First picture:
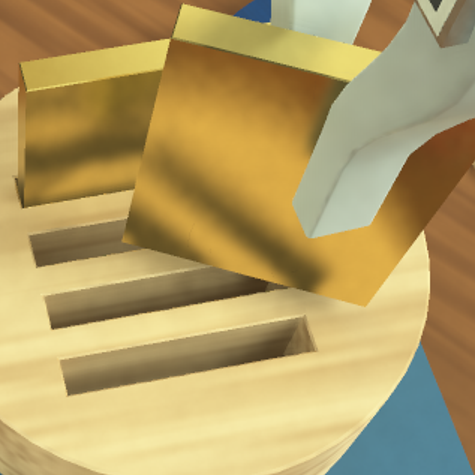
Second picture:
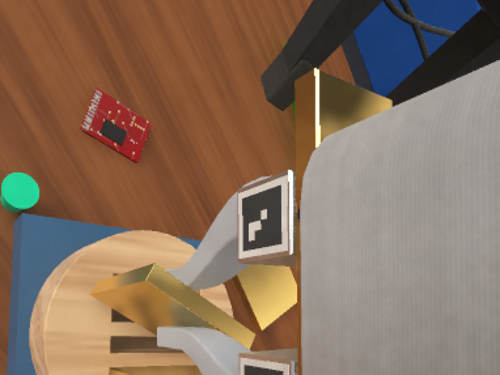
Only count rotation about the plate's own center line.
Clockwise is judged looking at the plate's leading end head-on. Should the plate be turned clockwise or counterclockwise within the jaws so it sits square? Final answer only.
Clockwise
